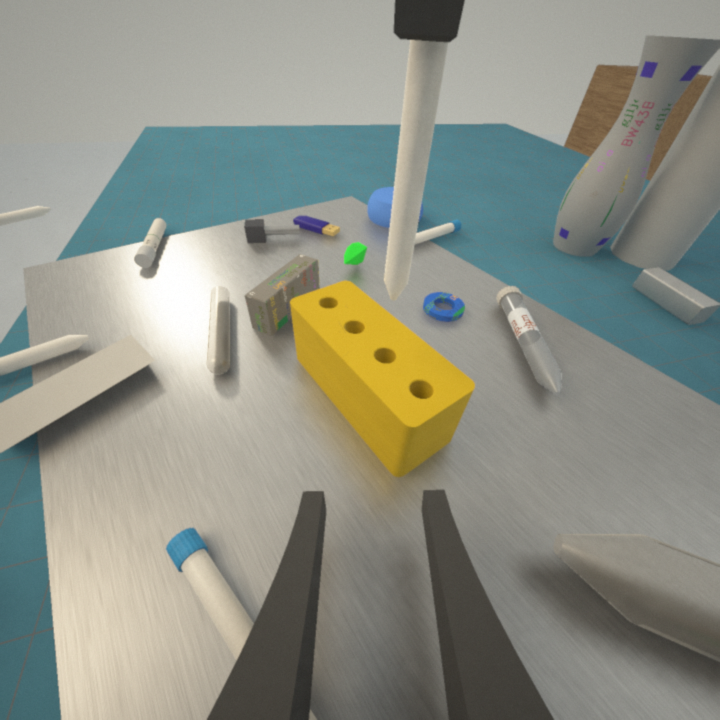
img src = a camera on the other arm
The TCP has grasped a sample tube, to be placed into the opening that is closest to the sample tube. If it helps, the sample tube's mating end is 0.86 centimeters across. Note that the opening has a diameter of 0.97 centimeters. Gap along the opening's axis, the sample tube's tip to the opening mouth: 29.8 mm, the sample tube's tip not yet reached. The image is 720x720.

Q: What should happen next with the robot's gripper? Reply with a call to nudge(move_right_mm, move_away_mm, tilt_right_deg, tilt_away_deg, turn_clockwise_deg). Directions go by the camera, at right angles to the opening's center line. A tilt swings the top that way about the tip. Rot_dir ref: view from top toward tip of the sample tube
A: nudge(-0.2, 0.2, 0, 0, 0)
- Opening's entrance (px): (385, 355)
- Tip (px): (393, 298)
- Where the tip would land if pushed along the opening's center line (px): (385, 355)
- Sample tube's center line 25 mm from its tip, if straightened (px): (402, 233)
